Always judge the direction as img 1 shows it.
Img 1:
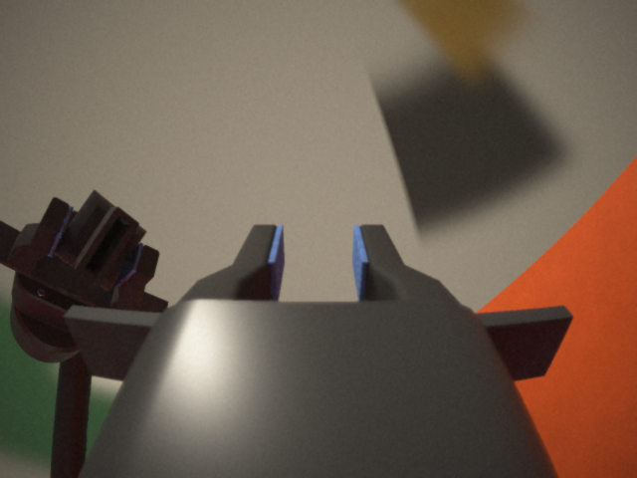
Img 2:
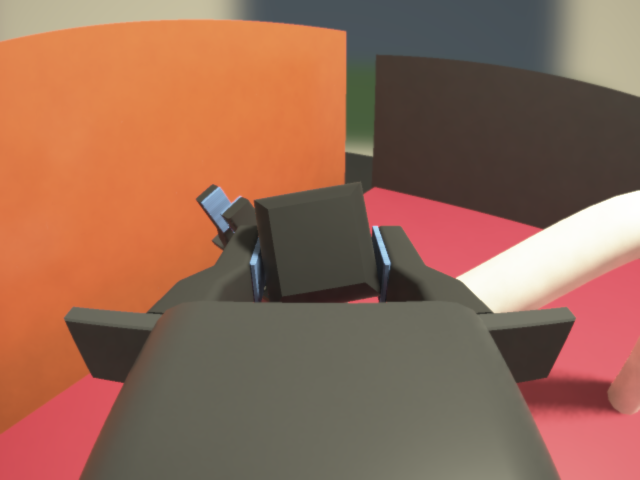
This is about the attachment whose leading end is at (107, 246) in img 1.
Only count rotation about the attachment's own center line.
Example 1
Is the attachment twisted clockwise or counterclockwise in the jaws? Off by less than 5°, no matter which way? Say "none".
Clockwise
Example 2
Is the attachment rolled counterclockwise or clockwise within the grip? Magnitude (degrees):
10° clockwise
